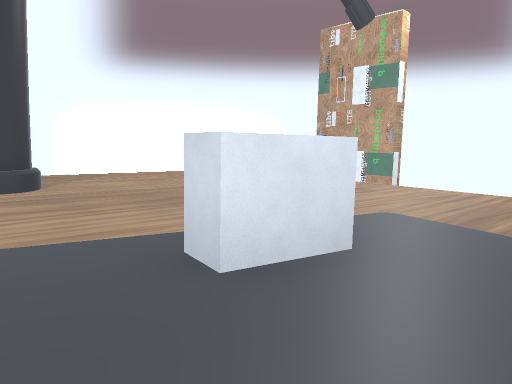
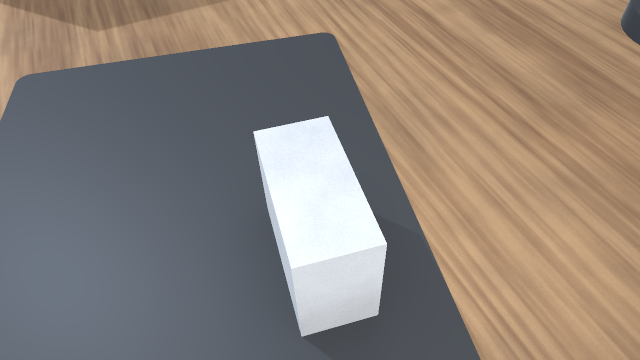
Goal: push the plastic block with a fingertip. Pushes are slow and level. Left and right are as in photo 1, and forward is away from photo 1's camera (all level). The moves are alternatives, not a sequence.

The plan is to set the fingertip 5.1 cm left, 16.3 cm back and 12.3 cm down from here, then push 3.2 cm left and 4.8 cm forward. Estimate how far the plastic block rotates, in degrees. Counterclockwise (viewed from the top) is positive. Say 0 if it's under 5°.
-59

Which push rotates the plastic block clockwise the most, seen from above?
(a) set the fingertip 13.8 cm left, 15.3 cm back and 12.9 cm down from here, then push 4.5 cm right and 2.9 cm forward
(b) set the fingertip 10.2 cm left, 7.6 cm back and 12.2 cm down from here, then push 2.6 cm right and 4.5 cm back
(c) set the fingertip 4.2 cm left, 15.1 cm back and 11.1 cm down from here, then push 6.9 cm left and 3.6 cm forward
(c)

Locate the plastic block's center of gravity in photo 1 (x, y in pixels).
[272, 193]

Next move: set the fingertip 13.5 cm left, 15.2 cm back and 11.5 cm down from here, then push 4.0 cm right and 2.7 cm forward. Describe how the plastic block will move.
It slides along with almost no turn.

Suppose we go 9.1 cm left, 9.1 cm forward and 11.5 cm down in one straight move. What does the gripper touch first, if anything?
Nothing
